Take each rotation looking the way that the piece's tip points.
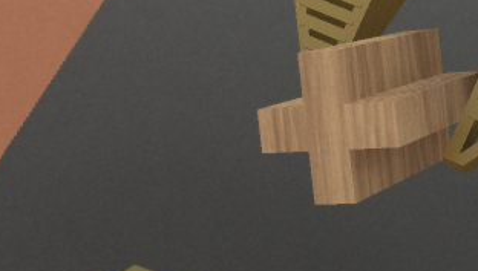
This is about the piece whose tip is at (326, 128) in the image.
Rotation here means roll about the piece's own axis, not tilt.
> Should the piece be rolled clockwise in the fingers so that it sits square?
No
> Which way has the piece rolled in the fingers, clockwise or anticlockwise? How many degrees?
26° clockwise
